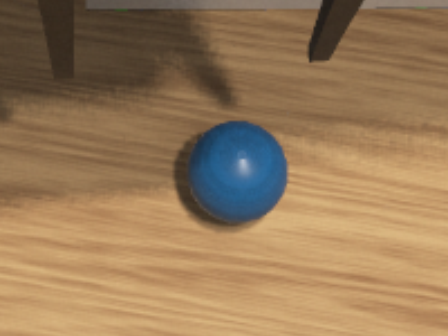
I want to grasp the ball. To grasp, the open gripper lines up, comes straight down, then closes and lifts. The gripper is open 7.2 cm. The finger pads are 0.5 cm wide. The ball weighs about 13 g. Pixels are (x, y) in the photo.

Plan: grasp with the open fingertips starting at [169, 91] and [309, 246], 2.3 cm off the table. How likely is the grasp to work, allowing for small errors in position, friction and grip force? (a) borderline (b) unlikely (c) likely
a
